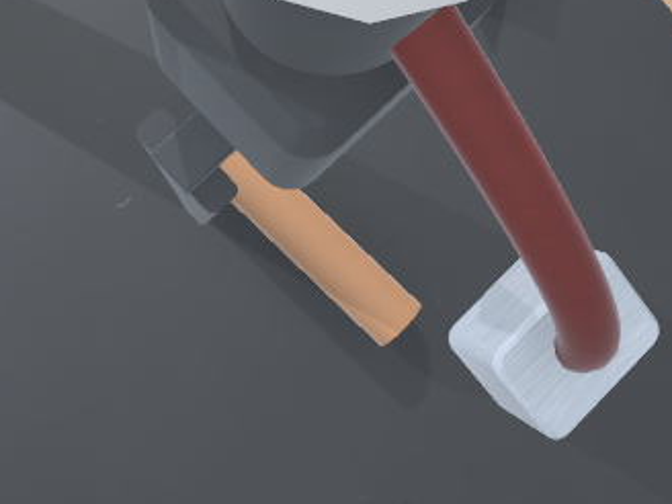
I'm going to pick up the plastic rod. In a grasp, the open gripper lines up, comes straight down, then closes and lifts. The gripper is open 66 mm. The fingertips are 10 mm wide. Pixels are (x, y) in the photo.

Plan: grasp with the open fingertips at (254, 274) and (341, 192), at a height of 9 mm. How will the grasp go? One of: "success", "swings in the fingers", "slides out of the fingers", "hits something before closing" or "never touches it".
success
